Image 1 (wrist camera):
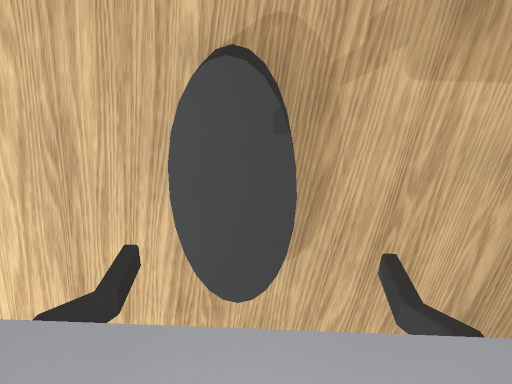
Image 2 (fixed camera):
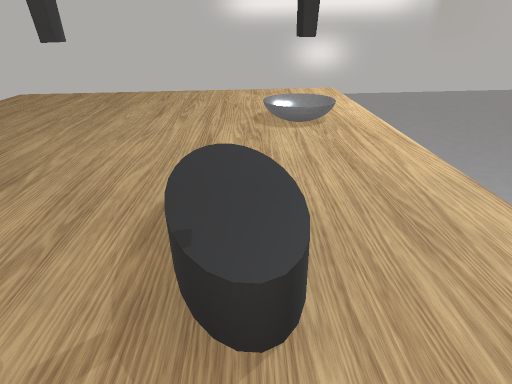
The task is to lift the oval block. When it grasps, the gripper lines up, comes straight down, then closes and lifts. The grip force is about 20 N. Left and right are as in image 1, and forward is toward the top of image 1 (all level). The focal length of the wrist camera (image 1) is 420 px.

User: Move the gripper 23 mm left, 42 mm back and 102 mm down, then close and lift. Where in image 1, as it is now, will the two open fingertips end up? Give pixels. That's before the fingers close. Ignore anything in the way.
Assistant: (154, 217) and (303, 222)

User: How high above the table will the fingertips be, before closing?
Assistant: 17 mm

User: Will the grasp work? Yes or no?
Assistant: Yes

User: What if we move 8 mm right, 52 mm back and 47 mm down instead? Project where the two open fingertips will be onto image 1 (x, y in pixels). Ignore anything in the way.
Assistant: (185, 280) and (362, 286)

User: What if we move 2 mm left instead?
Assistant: (134, 256) and (374, 264)

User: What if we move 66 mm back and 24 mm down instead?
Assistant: (166, 327) and (353, 334)

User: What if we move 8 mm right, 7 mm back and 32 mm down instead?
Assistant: (174, 229) and (379, 236)
